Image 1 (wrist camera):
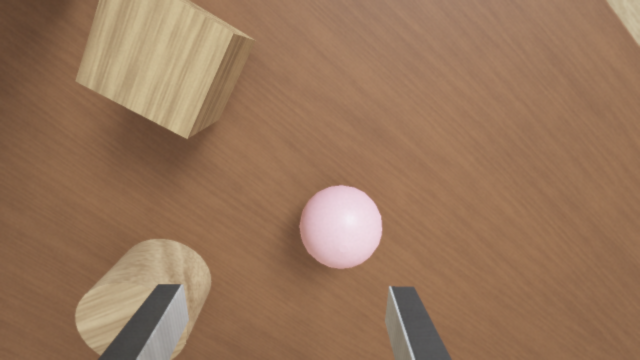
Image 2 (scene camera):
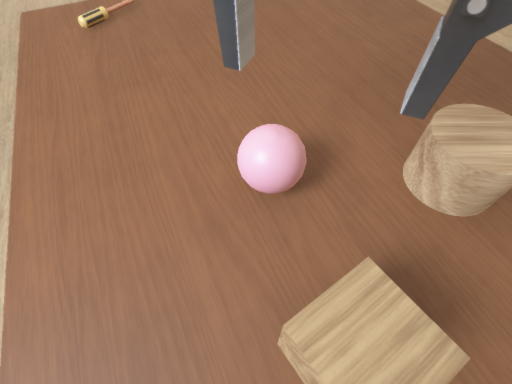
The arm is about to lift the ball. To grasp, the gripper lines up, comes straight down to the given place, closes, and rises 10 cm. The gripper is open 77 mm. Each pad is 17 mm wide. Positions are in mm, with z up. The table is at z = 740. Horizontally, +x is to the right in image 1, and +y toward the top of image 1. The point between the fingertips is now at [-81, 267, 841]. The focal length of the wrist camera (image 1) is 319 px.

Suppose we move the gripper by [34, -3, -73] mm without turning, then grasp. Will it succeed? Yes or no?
Yes
